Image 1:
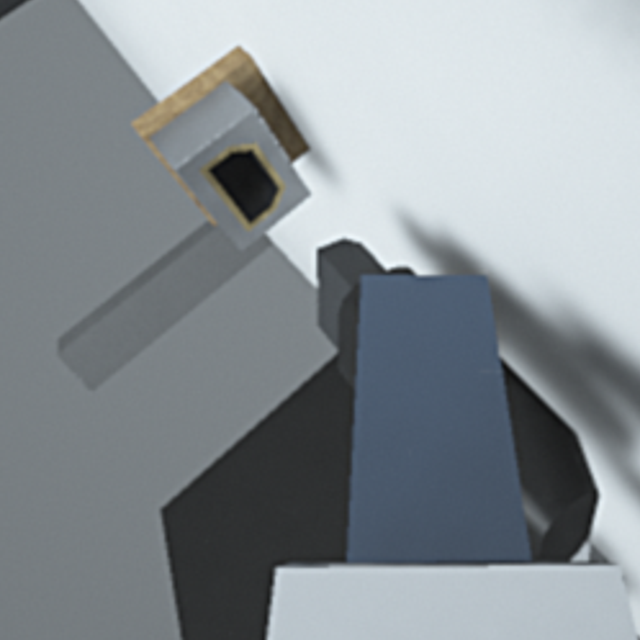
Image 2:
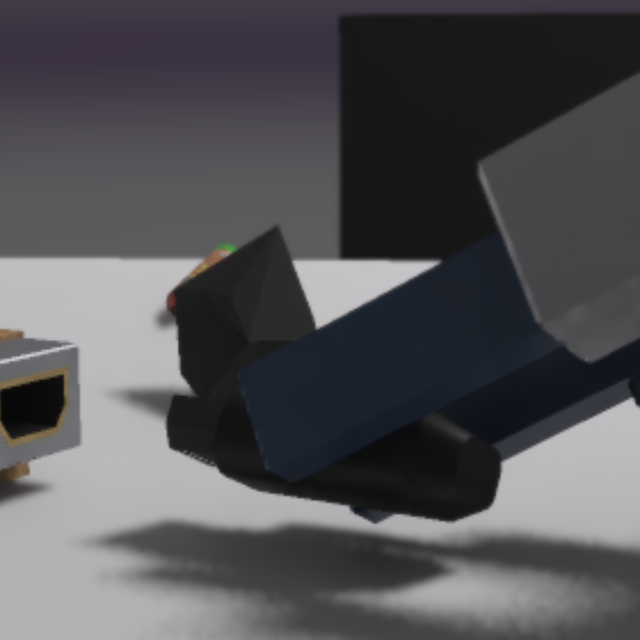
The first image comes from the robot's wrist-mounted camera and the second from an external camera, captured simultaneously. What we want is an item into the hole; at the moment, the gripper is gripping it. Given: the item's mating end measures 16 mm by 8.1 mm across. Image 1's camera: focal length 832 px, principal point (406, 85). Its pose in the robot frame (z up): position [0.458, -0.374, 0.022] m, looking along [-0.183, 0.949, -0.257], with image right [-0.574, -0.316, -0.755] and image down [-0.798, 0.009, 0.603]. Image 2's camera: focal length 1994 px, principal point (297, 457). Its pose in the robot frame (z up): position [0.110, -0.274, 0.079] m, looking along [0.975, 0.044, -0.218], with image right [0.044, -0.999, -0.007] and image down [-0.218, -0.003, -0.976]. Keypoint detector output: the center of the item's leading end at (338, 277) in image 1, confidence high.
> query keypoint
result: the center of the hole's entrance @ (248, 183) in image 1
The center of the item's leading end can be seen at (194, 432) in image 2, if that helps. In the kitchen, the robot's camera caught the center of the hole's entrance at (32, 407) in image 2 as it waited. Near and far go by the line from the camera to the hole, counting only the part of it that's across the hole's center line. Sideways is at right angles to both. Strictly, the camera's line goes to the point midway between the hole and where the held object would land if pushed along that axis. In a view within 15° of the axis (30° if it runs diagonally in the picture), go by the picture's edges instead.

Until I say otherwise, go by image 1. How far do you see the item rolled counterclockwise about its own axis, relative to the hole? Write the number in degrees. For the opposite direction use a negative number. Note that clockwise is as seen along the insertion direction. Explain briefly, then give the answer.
Across its leading end, its midline runs from (316, 287) to (359, 268)
Matched to the hole, that would run from (318, 294) to (357, 260)
So it's rolled about 26° clockwise
Answer: -26
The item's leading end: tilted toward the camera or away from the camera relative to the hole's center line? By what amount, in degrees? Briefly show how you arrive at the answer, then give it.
Leading end at (338, 277)
50 mm back along its center line: (559, 526)
If it were straight, that would be at (554, 518)
The difference has a component of 9.6 px away from the camera
At about 3.62 px/mm, that's 9.6 / 3.62 = 2.7 mm
Its tail end leans asin(2.7 / 50) = 3° that way, so its leading end points toward the camera
Answer: toward, 3°
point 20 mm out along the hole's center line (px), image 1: (297, 238)
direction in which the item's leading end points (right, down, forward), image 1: [-0.58, -0.42, 0.70]
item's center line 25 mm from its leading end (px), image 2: (326, 451)
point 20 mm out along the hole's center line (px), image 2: (129, 419)
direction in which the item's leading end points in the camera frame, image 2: [-0.82, -0.12, 0.56]
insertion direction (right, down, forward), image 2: [-0.85, -0.11, 0.52]
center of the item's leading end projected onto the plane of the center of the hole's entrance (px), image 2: (32, 412)
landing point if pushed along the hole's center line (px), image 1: (251, 180)
